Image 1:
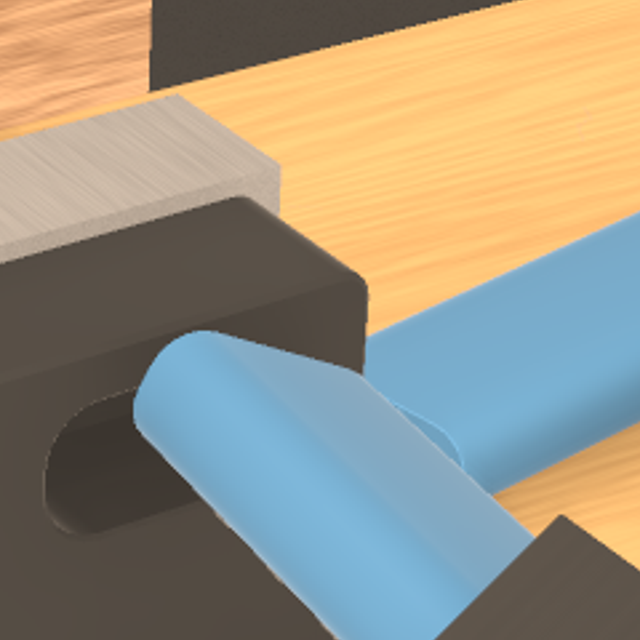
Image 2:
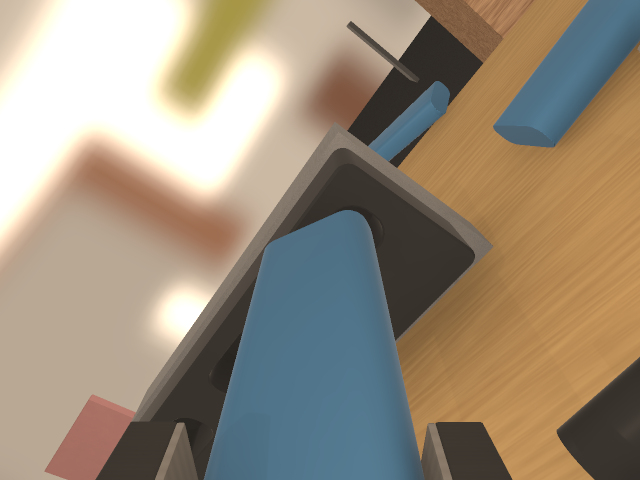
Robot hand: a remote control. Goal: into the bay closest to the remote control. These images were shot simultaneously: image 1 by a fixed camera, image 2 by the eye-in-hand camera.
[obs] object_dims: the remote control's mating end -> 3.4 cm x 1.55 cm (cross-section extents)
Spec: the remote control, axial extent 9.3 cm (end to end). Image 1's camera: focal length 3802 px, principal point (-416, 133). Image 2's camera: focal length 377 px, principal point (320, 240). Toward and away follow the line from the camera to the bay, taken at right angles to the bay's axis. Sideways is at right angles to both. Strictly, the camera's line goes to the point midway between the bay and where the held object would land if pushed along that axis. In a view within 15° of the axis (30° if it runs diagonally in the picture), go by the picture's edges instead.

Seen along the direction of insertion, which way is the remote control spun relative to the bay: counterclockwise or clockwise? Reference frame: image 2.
It's spun clockwise.
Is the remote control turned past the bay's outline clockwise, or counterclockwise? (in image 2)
clockwise
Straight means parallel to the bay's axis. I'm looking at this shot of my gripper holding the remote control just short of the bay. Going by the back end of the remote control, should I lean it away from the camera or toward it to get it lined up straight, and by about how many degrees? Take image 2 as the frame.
Toward the camera, 5°
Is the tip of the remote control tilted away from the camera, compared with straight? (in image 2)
No
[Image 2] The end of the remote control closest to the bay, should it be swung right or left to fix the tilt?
It should be swung left.
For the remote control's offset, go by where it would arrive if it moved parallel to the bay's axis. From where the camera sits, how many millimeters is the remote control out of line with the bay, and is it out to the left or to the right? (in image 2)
6 mm, to the left
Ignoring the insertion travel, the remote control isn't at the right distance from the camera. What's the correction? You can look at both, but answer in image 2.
Move it farther from the camera.
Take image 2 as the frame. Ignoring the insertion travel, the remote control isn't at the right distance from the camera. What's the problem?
It's too close to the camera.
